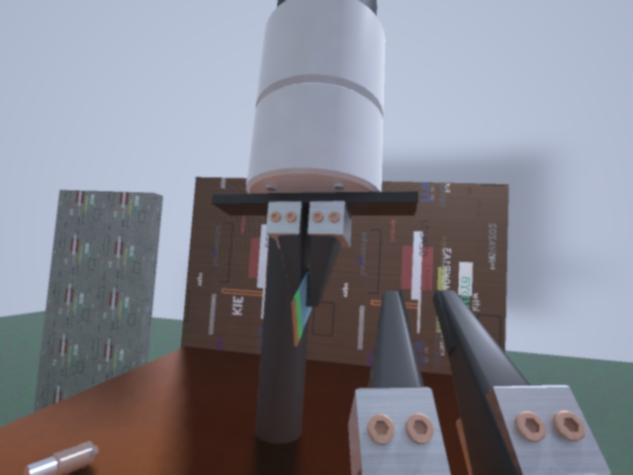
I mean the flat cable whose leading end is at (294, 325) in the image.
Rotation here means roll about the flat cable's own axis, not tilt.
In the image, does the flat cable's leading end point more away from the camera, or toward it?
toward
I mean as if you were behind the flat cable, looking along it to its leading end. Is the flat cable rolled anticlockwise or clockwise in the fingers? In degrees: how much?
anticlockwise, 2 degrees
